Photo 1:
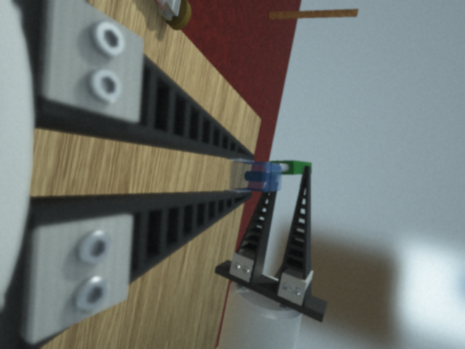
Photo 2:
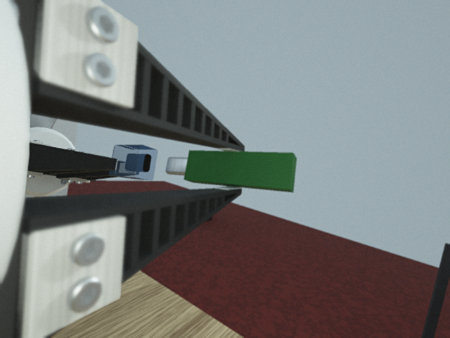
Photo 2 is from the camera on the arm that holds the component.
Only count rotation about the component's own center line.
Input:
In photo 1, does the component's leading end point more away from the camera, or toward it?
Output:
toward
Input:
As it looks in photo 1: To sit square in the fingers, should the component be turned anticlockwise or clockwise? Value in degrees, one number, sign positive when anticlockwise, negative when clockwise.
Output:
-12
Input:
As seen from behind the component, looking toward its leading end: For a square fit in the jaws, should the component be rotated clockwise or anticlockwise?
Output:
anticlockwise
